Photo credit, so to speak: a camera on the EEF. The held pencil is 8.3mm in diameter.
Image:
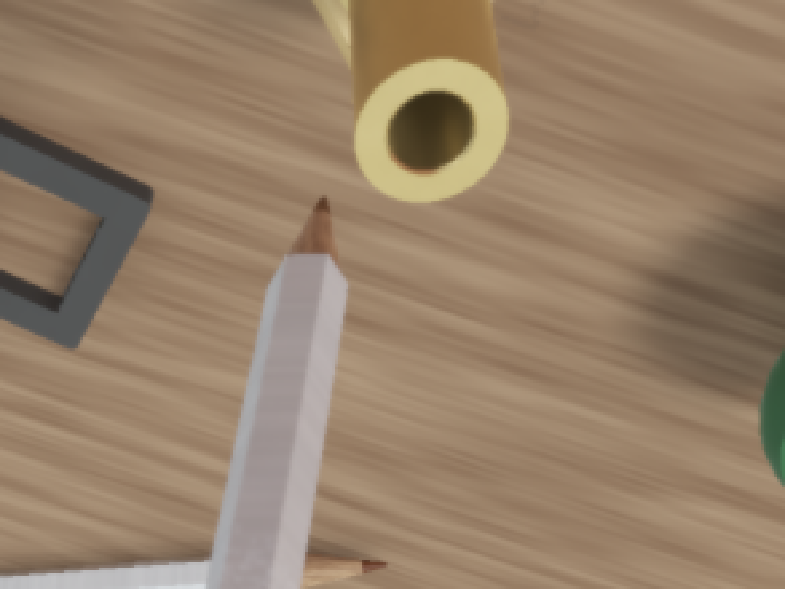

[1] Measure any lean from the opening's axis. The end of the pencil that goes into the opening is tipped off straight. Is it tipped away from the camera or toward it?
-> away
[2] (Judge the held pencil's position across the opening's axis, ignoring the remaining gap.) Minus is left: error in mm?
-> -11.9 mm
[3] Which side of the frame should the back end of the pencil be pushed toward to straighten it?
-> Right
